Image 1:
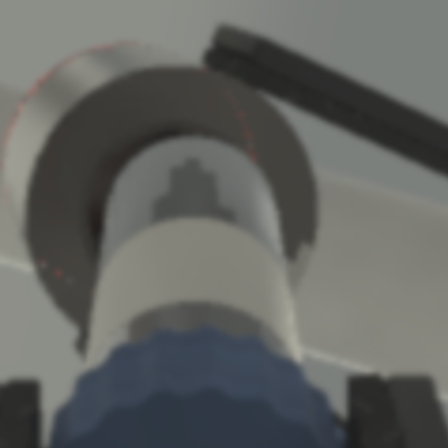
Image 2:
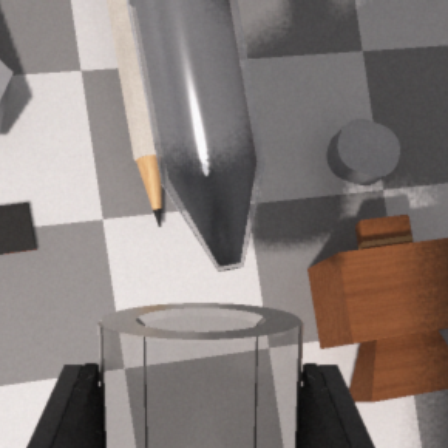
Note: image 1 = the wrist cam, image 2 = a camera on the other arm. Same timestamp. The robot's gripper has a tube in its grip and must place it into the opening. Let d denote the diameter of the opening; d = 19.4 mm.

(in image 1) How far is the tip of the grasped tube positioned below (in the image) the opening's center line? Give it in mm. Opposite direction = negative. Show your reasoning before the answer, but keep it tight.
Tip at (190, 180), opening at (173, 216)
Gap along the axis ≈ 8.2 mm
Pushed straight in, it lands at (179, 171)
Its miss has a component of 44.8 px up in the image
Scale that way ≈ 8.7 px/mm
Offset = 44.8 / 8.7 = 5.1 mm
So: -5.1
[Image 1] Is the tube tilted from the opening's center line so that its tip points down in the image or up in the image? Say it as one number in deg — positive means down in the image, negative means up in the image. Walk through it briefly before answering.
Tip at (190, 180)
50 mm back along its center line: (193, 334)
If it were straight, that would be at (281, 254)
The difference has a component of 79.8 px down in the image
At about 11.6 px/mm, that's 79.8 / 11.6 = 6.9 mm
Its back end leans asin(6.9 / 50) = 8° that way, so its tip points up in the image
So: -8
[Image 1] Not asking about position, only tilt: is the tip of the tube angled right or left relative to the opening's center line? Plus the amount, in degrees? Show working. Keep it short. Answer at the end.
Tip at (190, 180)
50 mm back along its center line: (193, 334)
If it were straight, that would be at (281, 254)
The difference has a component of 85.2 px left
At about 11.62 px/mm, that's 85.2 / 11.62 = 7.3 mm
Its back end leans asin(7.3 / 50) = 8° that way, so its tip points right
So: right, 8 degrees
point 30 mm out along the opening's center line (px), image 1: (216, 259)
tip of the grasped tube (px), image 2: (230, 269)
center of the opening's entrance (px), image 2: (200, 319)
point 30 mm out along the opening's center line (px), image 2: (200, 132)
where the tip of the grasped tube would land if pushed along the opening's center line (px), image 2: (230, 317)
